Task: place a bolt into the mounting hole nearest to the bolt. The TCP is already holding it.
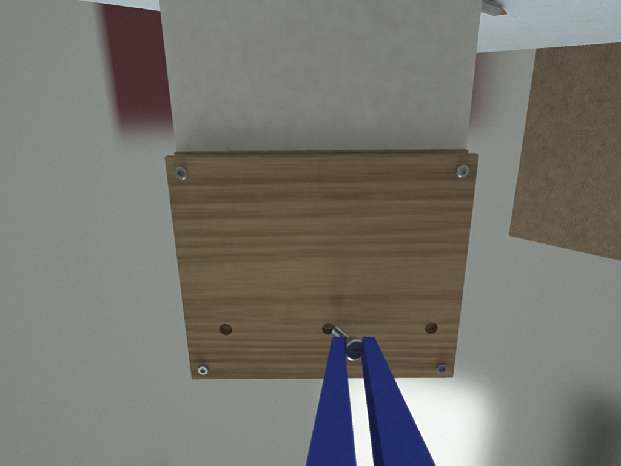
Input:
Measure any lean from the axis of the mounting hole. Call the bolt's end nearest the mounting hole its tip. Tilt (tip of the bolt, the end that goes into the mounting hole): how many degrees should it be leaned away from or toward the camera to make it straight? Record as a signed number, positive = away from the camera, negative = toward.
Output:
-9.6°
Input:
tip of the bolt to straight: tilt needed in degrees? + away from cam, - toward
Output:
-9.6°
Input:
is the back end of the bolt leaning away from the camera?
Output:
no
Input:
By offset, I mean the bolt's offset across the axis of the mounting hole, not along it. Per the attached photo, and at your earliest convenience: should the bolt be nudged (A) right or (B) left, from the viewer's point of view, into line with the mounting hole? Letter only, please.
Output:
B
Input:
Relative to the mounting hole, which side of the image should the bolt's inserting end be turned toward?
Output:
Right
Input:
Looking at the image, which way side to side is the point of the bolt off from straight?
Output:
Left
